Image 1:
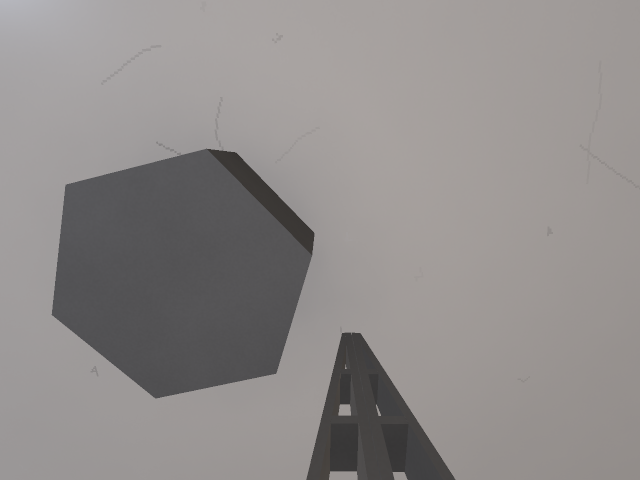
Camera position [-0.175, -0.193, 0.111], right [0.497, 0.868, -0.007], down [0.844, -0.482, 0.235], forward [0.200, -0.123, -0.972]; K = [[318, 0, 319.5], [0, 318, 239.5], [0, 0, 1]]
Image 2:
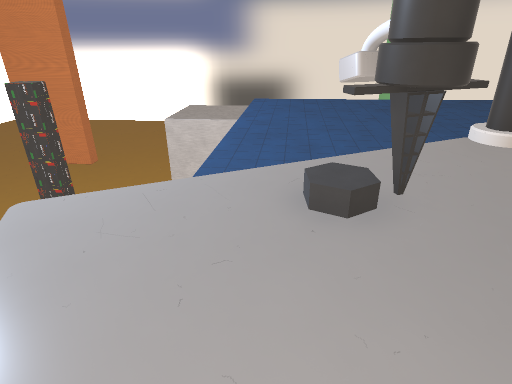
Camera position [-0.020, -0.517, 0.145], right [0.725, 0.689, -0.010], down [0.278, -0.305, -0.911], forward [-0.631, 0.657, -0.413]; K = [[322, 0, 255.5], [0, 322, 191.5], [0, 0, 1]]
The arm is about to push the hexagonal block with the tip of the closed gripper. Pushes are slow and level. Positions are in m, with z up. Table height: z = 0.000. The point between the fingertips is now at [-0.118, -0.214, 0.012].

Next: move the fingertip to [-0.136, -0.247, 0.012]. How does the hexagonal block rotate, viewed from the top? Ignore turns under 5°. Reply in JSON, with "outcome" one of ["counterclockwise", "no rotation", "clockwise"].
{"outcome": "clockwise"}

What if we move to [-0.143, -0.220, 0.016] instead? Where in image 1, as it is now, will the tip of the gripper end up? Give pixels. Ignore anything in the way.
[297, 293]

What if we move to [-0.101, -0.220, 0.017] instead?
[360, 395]

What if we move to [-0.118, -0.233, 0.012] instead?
[303, 364]
